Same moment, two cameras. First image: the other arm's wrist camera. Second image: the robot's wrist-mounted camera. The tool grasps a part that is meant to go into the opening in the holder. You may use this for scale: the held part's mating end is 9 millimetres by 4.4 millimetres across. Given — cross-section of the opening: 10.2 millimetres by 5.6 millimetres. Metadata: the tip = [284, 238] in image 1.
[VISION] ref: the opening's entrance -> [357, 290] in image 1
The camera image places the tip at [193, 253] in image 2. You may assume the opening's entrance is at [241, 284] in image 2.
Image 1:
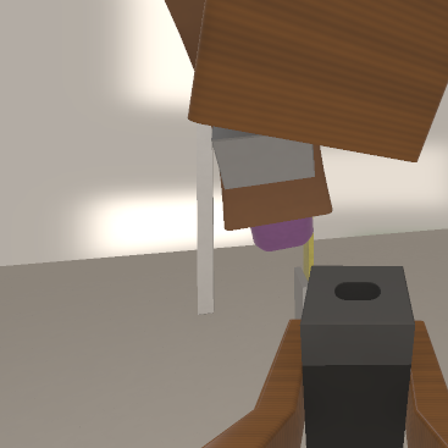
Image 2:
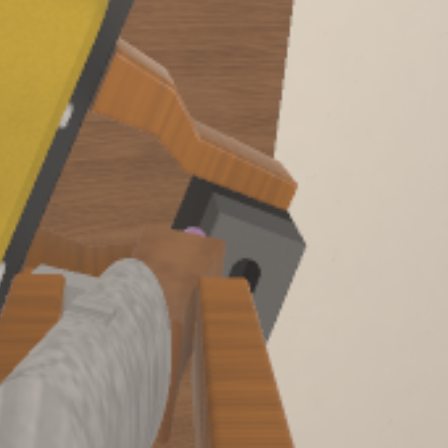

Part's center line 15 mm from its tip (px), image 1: [273, 161]
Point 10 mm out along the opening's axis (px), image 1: [358, 253]
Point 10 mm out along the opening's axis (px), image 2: [249, 310]
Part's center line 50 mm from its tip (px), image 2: [84, 425]
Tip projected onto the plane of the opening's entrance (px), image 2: [183, 198]
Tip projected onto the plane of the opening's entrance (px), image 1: [292, 357]
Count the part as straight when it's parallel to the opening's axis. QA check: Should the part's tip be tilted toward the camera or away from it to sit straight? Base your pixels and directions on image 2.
The tip should be tilted 10° toward the camera.
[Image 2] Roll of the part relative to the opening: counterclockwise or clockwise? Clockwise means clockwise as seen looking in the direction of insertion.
Counterclockwise
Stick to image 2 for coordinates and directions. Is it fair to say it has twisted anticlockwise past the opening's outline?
Yes
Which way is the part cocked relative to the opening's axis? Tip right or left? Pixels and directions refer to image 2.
Right
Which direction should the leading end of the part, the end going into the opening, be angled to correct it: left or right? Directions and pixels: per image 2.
left
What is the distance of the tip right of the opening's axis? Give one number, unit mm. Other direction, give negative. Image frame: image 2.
-6.9
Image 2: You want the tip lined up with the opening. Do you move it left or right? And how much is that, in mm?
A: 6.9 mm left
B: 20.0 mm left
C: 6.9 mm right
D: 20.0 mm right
C
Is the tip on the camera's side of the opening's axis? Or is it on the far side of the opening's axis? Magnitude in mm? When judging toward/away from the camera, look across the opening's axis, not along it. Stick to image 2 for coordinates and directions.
Camera's side, 19.4 mm
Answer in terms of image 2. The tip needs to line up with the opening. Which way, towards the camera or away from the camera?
Away
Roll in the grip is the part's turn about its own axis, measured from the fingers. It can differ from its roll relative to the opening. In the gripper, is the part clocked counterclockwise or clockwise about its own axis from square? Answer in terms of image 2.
Clockwise
